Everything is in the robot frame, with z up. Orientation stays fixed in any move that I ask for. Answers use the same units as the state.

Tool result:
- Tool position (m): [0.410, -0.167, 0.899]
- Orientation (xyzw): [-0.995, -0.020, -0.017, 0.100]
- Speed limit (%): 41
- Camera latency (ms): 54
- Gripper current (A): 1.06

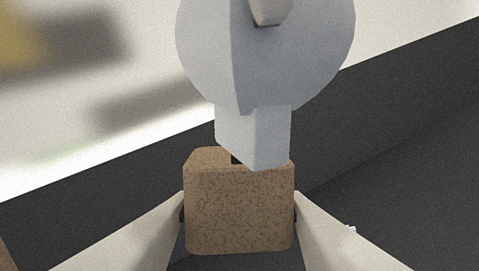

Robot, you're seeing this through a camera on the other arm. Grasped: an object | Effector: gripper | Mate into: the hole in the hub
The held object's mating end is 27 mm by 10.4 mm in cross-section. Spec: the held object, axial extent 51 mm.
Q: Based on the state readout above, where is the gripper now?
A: [0.410, -0.167, 0.899]

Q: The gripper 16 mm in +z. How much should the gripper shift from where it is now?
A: [0.000, 0.000, 0.016]

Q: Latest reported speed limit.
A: 41%
